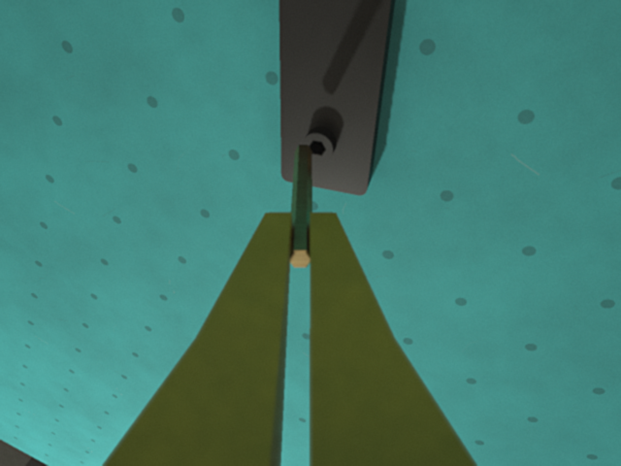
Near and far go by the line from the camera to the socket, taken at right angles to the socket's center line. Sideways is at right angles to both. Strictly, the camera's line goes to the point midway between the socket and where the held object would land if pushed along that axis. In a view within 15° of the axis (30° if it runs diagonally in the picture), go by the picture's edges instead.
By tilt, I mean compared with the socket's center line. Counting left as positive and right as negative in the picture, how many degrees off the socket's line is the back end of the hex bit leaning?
-13°
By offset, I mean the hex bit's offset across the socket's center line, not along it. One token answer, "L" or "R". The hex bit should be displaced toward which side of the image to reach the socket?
R
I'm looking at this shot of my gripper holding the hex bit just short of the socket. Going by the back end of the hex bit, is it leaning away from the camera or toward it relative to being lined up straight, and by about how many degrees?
Toward the camera, 12°
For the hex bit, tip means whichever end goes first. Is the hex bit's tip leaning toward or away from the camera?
It's leaning away from the camera.
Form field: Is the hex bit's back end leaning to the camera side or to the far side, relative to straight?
The back end leans 12° to the camera side.
